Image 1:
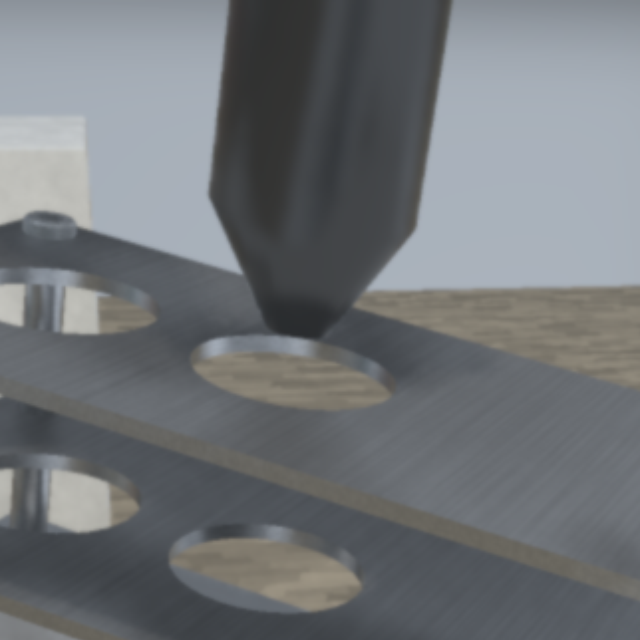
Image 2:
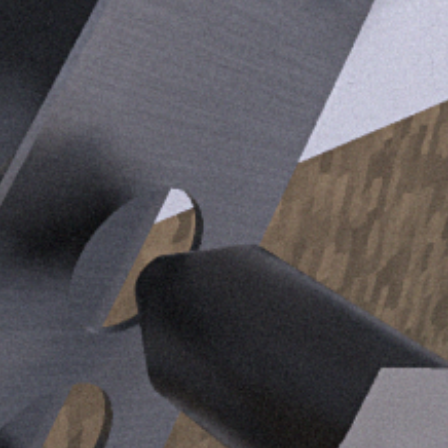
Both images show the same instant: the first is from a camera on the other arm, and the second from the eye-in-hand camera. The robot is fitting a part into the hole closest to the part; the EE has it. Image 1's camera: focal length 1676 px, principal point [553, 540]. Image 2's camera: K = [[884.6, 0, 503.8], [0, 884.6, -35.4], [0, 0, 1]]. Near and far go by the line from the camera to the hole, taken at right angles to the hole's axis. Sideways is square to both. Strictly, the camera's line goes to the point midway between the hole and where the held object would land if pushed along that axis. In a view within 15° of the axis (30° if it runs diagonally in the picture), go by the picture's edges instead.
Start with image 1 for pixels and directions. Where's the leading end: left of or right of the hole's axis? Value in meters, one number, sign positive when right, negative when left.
0.000
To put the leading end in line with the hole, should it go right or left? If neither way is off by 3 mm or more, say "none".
none
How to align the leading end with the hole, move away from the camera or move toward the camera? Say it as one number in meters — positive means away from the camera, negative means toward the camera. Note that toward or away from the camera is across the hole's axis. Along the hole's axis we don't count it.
-0.001
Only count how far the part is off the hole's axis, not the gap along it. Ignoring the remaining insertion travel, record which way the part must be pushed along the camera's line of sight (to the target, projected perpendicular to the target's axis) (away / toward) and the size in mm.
Toward, 1 mm
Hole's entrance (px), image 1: [294, 370]
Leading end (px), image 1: [297, 327]
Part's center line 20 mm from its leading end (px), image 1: [322, 144]
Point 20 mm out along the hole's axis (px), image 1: [319, 190]
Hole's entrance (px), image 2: [141, 260]
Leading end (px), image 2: [156, 278]
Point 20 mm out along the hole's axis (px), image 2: [232, 323]
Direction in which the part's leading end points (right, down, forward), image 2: [-0.83, -0.27, 0.49]
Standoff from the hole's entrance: 0.005 m
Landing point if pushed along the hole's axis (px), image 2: [135, 264]
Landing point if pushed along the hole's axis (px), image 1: [292, 368]
